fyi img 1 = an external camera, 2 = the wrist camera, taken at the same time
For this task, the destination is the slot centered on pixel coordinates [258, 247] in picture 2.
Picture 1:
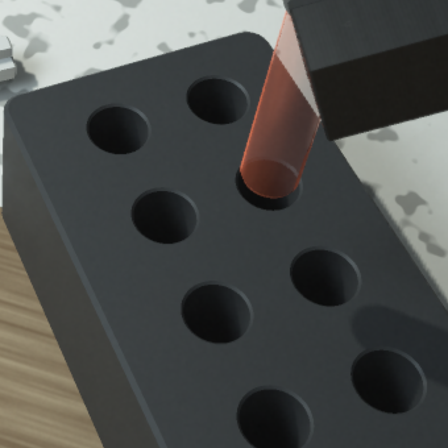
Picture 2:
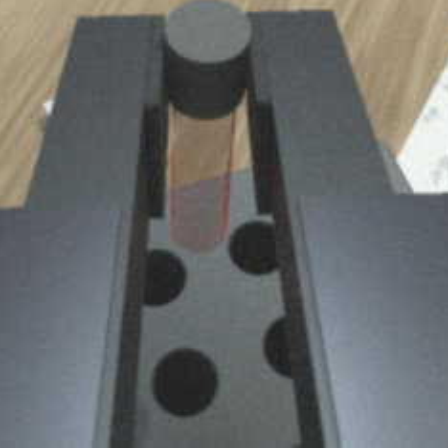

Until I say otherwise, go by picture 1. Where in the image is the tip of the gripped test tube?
(268, 176)
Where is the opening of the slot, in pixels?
(165, 215)
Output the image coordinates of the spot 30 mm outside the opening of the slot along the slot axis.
(183, 114)
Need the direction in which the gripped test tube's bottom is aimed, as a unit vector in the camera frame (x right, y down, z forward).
[-0.05, 0.70, 0.71]
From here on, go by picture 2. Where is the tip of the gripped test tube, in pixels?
(198, 229)
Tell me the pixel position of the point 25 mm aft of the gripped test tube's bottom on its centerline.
(202, 145)
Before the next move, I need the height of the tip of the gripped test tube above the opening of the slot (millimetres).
27.0 mm
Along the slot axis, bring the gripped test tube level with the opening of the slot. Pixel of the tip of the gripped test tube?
(202, 308)
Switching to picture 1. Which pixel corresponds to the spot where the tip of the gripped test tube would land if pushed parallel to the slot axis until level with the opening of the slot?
(244, 265)
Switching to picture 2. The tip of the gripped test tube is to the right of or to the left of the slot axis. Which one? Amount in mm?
left, 11.1 mm
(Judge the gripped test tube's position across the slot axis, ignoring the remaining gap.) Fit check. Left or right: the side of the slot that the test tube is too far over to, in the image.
Left
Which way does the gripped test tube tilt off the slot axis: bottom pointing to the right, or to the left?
left
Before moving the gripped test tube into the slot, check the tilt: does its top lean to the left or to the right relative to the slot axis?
right
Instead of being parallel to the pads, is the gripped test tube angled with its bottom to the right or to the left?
left
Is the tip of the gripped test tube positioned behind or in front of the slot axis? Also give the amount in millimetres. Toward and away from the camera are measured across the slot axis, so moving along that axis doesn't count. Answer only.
in front, 12.9 mm
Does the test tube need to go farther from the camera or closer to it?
Farther from the camera, by 12.9 mm.
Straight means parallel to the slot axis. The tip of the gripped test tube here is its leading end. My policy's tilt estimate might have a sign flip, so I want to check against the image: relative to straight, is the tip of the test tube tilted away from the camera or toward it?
The tip is tilted away from the camera.
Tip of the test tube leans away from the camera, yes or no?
Yes
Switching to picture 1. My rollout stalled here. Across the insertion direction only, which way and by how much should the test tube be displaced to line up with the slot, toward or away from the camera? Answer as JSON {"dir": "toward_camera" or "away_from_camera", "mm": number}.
{"dir": "away_from_camera", "mm": 6.4}
